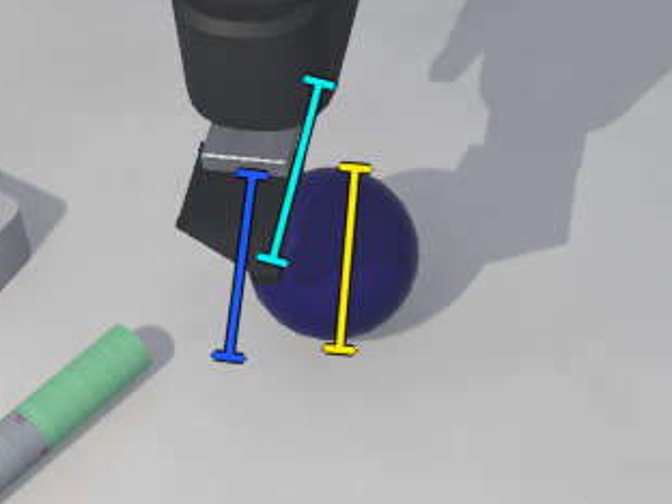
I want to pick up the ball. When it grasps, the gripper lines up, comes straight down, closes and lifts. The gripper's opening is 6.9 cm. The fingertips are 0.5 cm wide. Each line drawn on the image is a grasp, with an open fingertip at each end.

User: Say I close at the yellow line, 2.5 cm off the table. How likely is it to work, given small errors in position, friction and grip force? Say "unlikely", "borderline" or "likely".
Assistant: likely
